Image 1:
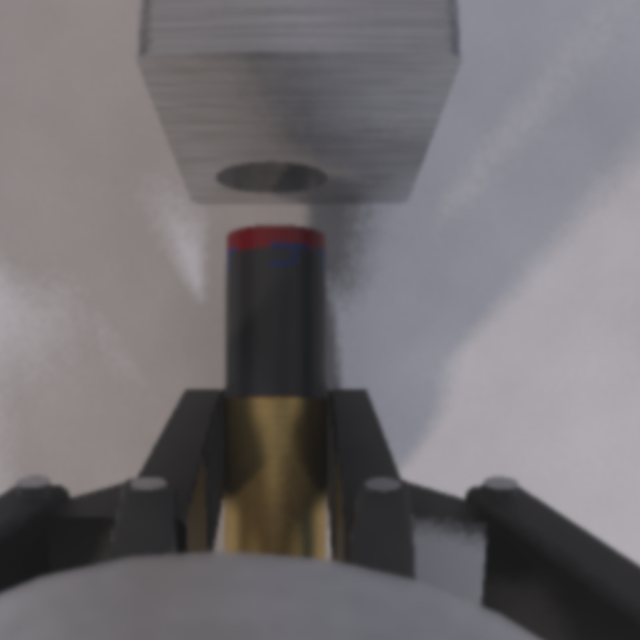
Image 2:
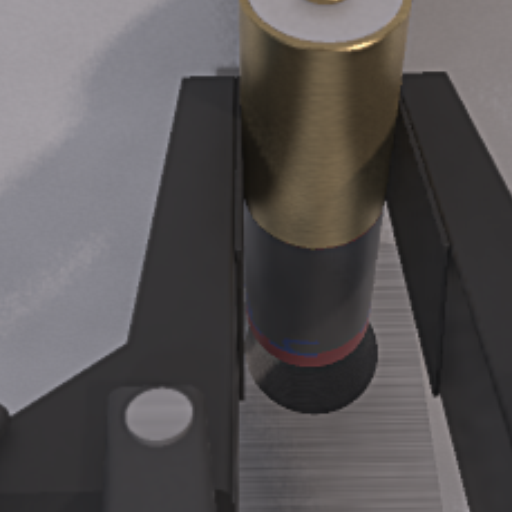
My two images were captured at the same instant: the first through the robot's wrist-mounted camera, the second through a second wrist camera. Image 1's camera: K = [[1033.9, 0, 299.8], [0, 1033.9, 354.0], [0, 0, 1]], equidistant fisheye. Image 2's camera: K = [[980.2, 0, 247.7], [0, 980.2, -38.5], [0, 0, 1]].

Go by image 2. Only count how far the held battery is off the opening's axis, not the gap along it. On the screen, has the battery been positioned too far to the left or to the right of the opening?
It has been positioned too far to the left.
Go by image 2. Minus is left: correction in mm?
0.9 mm
